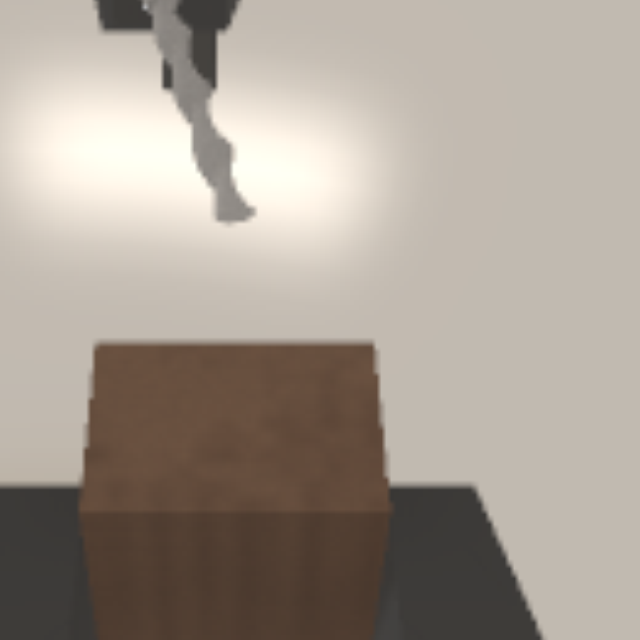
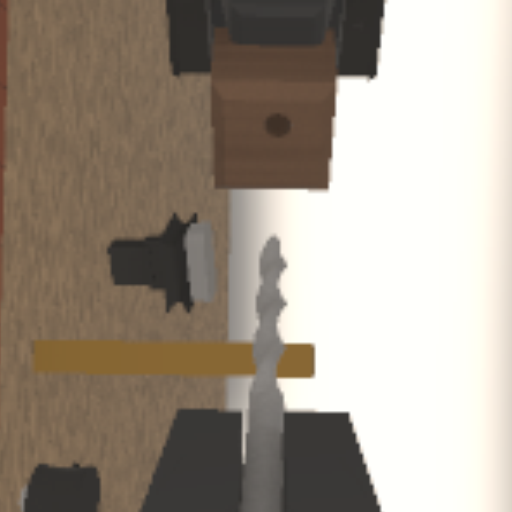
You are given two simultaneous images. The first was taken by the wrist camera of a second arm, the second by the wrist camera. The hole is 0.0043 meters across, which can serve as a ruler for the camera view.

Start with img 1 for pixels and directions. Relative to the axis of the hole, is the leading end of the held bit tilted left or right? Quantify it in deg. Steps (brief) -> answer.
Leading end at (235,215)
30 mm back along its center line: (172,33)
If it were straight, that would be at (235,34)
The difference has a component of 62.7 px left
At about 9.26 px/mm, that's 62.7 / 9.26 = 6.8 mm
Its back end leans asin(6.8 / 30) = 13° that way, so its leading end points right
=> 13 degrees right
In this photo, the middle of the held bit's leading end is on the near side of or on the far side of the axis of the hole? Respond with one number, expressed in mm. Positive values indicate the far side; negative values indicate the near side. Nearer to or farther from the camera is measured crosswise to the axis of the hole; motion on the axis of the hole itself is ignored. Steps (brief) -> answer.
Img 1: leading end at (235,215), hole at (187,413)
Img 2: leading end at (274,247), hole at (277,125)
Let g be the gap along the axis, d the offset away from img 1's camera, and s the offset to the right in img 1
s ≈ 3.9 mm
In img 1 it looks 18.7 mm out along the axis: 0.75 g - 0.66 d + 0.02 s = 18.7
In img 2 it looks -0.4 mm across the axis (right is positive): 1.0 d + 0.01 s = -0.4
Solving: g = 24.4 mm, d = -0.4 mm
=> -0.4
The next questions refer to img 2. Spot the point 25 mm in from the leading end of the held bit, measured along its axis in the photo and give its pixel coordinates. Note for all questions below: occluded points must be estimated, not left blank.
(269,347)
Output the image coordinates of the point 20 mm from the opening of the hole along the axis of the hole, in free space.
(277,207)
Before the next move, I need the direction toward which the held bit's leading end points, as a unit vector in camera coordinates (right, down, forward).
[0.03, -0.58, 0.81]
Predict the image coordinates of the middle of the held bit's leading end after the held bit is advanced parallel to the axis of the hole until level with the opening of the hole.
(275,146)
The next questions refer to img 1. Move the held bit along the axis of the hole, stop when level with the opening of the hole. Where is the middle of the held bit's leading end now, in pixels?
(235,410)
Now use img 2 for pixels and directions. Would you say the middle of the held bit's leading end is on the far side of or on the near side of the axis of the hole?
Far side
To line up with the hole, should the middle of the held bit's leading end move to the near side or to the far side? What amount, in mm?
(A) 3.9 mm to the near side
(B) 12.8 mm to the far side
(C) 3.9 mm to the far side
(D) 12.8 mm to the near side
A
